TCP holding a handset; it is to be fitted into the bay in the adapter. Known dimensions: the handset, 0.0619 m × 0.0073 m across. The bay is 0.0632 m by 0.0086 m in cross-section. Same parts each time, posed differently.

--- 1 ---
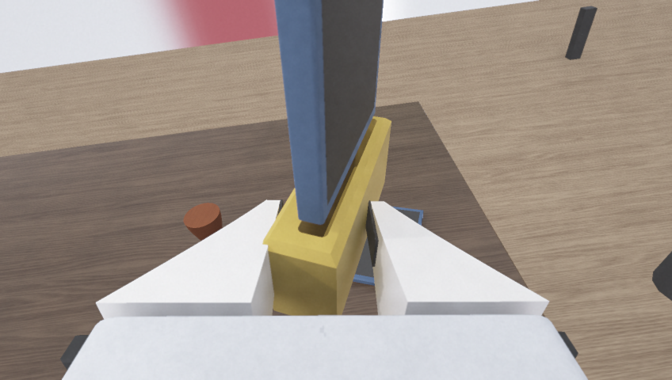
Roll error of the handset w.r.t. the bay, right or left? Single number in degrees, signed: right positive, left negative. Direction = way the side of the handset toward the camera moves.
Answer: 0.0
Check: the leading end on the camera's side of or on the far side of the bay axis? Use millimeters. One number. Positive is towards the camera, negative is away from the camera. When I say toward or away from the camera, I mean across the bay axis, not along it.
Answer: 0
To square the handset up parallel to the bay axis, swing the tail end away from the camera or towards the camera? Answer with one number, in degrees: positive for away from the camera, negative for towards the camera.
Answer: -0.3
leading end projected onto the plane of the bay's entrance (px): [343, 164]
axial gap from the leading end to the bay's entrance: 2 mm

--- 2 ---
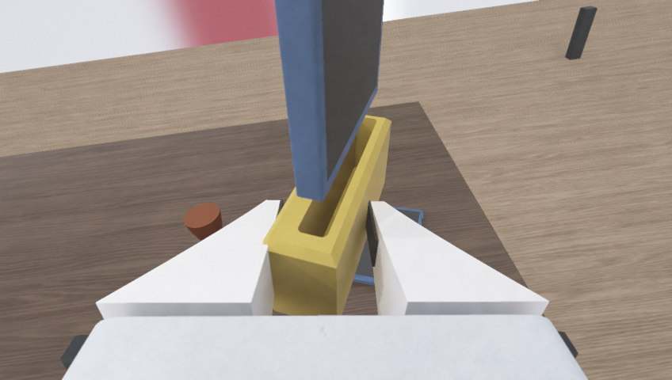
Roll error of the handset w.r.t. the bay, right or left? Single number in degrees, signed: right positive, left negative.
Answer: 0.0
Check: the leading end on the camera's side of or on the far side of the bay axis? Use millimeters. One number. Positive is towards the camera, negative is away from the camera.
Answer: 0
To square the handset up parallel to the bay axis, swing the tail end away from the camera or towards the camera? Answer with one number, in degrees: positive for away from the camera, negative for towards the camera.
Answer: 0.0
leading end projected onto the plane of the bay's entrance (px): [344, 164]
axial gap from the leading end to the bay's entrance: 11 mm

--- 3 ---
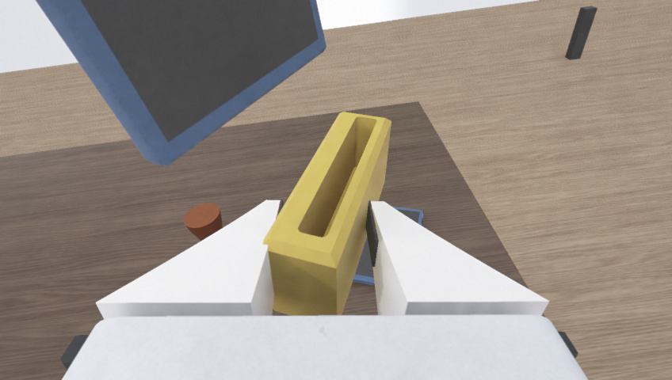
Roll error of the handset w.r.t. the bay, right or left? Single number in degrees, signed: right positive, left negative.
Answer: -15.9
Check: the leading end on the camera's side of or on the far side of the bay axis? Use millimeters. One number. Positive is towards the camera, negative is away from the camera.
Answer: +3
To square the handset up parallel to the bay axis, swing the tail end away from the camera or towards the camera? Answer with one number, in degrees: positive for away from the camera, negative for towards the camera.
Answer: -1.9
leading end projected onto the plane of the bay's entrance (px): [267, 177]
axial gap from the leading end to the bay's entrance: 27 mm
